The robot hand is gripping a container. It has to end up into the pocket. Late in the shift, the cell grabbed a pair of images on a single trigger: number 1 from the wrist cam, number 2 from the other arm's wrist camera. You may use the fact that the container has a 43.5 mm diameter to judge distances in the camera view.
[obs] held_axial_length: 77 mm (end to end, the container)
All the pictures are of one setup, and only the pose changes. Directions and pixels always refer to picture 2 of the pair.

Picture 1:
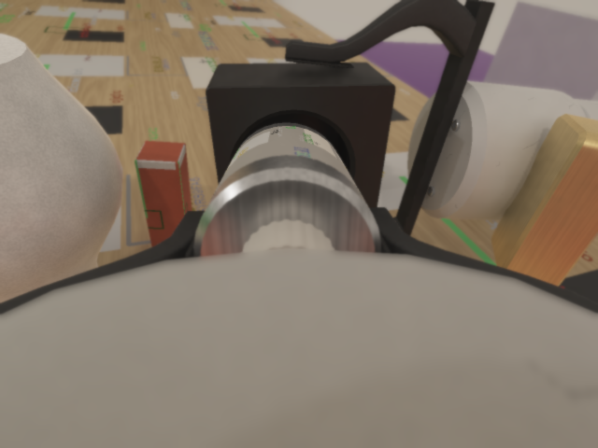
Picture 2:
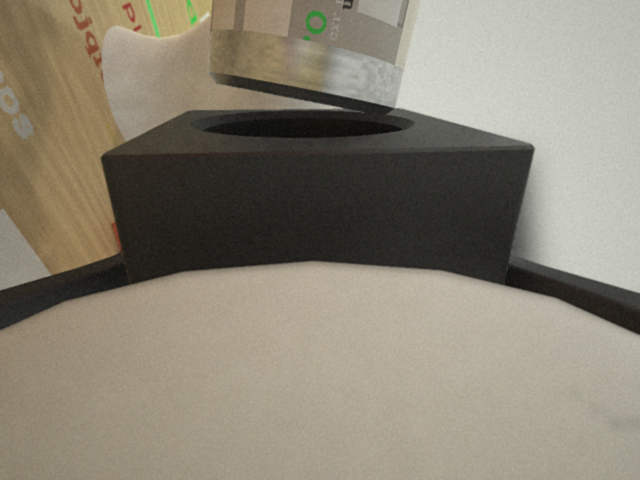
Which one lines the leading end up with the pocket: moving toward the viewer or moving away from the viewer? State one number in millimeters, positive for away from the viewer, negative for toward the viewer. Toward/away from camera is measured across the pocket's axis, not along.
-2.8
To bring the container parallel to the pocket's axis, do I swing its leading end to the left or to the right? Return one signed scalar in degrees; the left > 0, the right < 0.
-10
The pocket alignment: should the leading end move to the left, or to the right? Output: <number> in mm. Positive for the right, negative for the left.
+0.3

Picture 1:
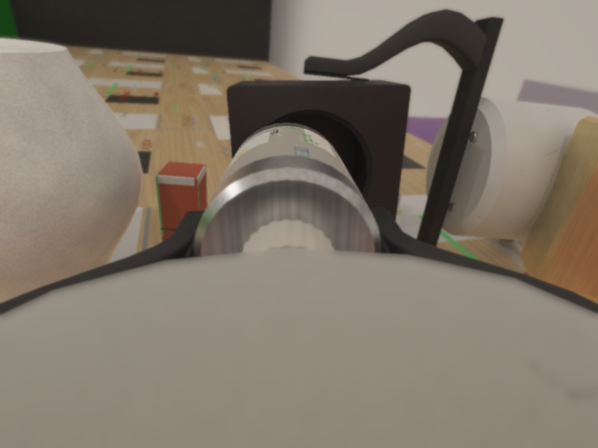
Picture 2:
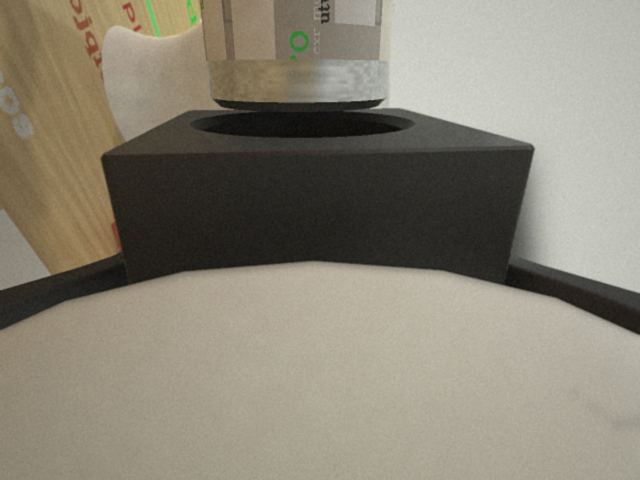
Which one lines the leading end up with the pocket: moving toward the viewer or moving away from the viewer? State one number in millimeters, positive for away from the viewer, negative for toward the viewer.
-9.1
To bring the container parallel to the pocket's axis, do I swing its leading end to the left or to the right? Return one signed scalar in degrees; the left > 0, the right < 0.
0
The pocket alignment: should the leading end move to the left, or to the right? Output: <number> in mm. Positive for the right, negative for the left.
+0.8
